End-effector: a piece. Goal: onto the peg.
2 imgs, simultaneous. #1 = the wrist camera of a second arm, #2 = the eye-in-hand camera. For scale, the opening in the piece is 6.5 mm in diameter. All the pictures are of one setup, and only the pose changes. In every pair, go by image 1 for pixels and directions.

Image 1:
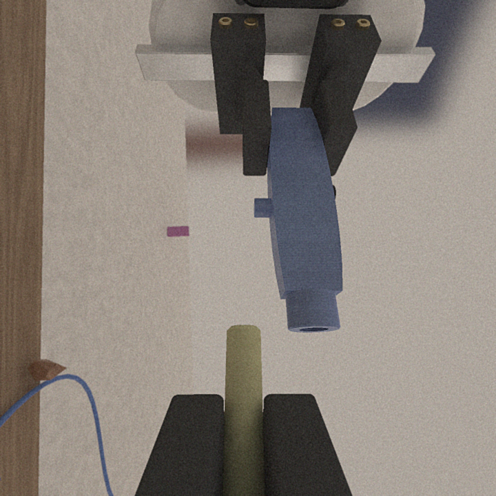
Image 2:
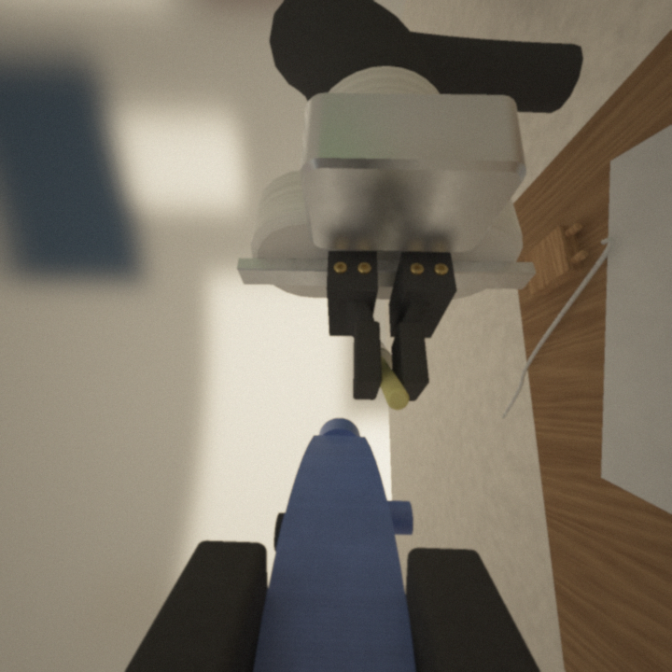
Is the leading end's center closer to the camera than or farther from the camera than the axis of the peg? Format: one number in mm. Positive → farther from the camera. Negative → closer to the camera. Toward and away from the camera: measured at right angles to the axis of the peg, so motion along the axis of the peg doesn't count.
+13.1

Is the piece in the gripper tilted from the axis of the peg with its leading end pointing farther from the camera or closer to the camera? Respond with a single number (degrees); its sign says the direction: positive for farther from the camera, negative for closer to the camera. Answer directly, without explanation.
+0.1

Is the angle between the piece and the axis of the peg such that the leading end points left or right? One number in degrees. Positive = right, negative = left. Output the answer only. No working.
0.0

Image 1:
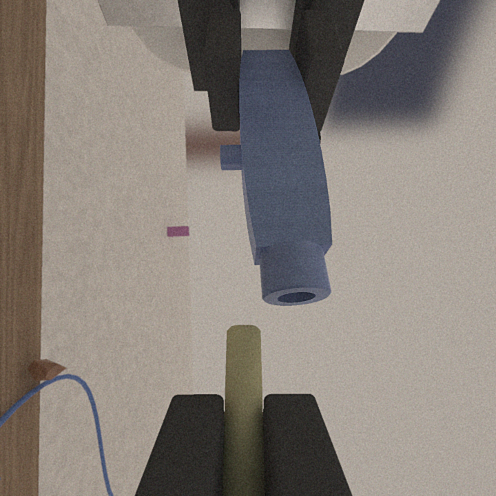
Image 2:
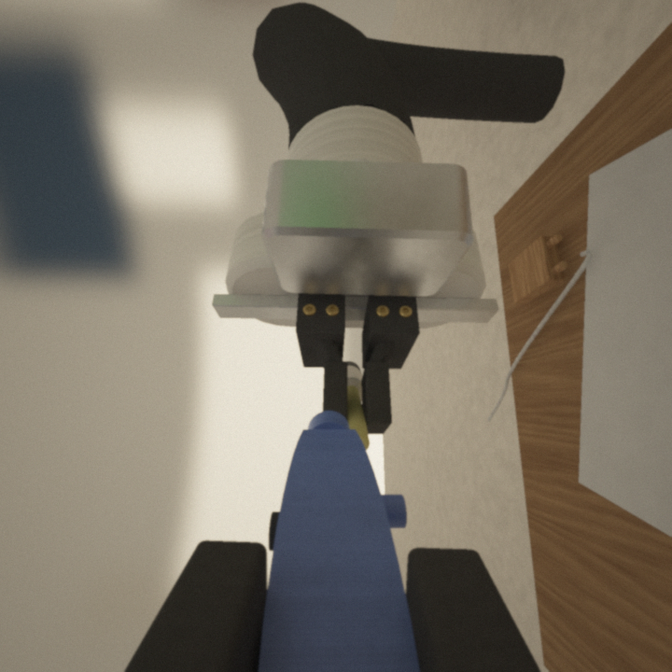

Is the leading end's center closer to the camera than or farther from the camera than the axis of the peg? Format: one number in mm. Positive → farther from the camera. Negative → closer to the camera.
-5.0

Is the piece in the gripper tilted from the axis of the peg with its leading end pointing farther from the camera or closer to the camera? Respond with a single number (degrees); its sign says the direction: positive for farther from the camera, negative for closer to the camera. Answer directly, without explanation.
-1.1

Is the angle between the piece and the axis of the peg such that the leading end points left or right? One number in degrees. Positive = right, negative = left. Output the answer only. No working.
+2.3

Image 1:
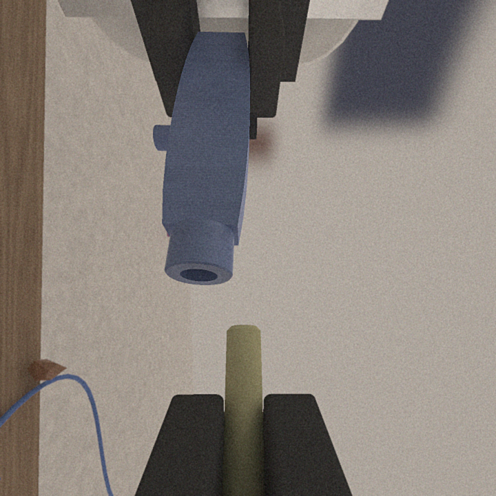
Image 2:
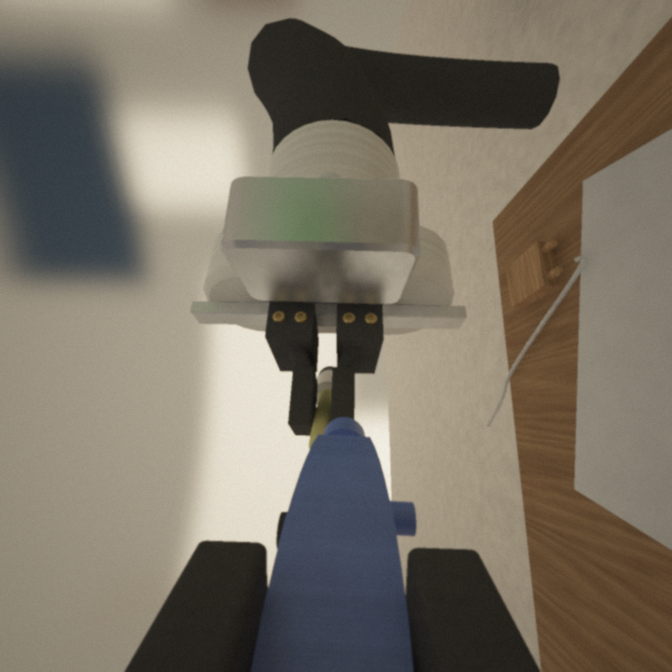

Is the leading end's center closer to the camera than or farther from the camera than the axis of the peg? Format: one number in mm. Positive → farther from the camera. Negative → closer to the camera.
-5.9

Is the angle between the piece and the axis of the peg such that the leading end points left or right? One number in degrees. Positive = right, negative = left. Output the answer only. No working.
-1.2

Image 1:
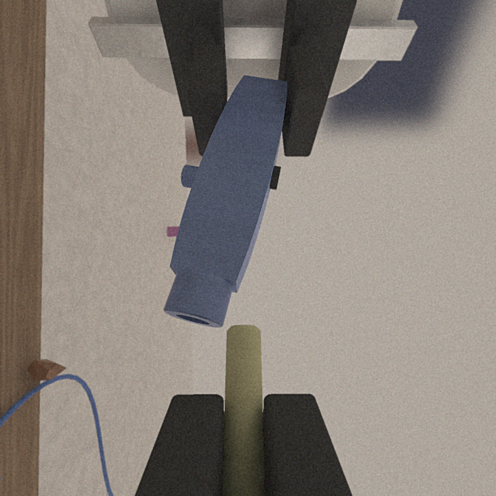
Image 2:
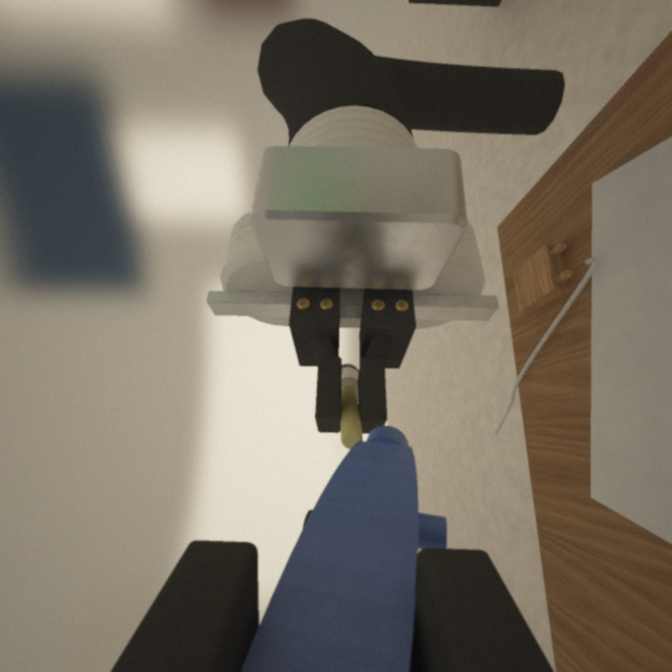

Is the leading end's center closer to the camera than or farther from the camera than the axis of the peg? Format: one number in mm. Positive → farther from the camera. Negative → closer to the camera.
+1.8

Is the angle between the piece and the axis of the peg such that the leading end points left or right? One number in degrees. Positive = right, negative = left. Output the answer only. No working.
-13.1
